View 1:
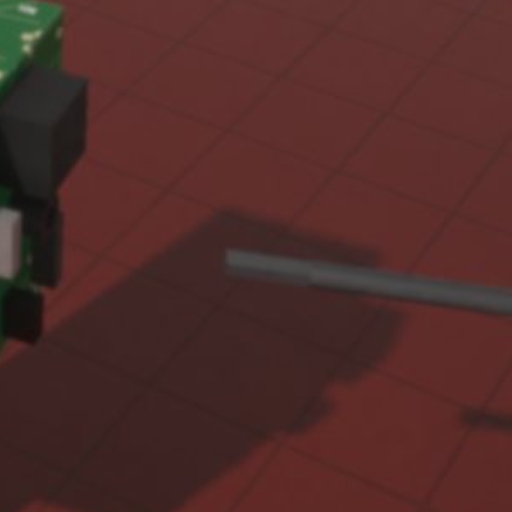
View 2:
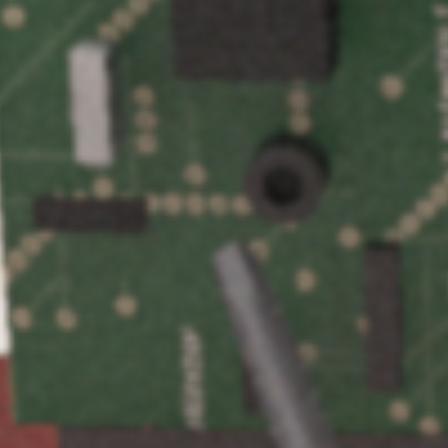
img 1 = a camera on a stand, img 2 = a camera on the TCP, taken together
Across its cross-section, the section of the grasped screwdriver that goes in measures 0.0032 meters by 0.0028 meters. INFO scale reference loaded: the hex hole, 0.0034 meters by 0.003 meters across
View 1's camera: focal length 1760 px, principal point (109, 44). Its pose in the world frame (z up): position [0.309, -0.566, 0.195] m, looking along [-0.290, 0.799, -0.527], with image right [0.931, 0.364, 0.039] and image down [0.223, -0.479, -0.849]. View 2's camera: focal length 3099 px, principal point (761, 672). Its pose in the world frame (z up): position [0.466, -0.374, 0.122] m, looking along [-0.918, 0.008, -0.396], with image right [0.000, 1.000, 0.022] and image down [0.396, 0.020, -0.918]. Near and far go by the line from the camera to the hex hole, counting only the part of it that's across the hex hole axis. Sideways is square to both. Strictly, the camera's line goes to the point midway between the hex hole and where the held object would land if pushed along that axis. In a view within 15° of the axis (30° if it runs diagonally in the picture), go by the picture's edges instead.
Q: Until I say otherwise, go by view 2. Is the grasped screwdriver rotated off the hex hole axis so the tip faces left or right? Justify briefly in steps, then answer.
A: Tip at (235, 264)
20 mm back along its center line: (279, 376)
If it were straight, that would be at (184, 355)
The difference has a component of 93.4 px right
At about 16.85 px/mm, that's 93.4 / 16.85 = 5.5 mm
Its rear end leans asin(5.5 / 20) = 16° that way, so its tip points left
Final answer: Left

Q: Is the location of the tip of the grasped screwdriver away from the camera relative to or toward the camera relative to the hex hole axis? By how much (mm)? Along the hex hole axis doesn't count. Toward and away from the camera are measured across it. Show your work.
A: View 2: tip at (235, 264), hex hole at (282, 186)
View 1: tip at (225, 261), hex hole at (50, 217)
Let g be the gap along the axis, d the offset away from view 2's camera, and s the offset to the right in view 2
s ≈ -0.2 mm
In view 2 it looks 6.0 mm out along the axis: 0.29 g + 0.96 d = 6.0
In view 1 it looks 21.2 mm out along the axis: 0.95 g + 0.05 d + 0.29 s = 21.2
Solving: g = 22.4 mm, d = -0.5 mm
Final answer: 0.5 mm toward

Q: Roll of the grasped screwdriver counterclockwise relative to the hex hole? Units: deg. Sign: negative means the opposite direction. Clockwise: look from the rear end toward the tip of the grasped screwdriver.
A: 0
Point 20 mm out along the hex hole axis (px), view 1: (206, 260)
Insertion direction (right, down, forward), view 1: [-0.93, -0.22, 0.29]
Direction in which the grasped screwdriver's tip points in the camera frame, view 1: [-0.99, -0.14, 0.02]
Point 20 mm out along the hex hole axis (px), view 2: (239, 261)
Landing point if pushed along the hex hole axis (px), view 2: (283, 179)
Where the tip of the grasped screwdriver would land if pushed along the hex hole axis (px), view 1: (51, 213)
